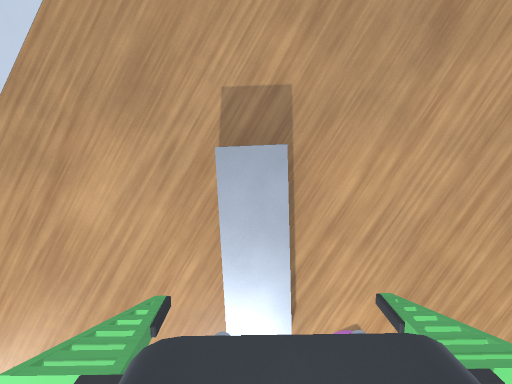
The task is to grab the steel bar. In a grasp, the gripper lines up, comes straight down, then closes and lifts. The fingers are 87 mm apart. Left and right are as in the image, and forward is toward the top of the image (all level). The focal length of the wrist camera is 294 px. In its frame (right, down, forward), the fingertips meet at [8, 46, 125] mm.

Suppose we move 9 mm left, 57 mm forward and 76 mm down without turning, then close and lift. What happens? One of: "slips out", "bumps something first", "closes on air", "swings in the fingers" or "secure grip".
swings in the fingers

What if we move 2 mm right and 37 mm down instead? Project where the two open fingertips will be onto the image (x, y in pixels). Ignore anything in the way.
[192, 264] and [350, 263]

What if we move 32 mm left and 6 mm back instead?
[95, 313] and [299, 311]

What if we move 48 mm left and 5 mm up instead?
[49, 308] and [264, 305]

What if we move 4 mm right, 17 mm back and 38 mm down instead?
[197, 293] and [352, 291]

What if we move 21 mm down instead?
[182, 278] and [357, 276]

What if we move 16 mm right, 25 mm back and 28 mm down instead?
[217, 315] and [379, 313]

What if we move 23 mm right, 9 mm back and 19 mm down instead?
[228, 297] and [403, 295]

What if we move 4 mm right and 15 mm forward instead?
[178, 267] and [386, 265]
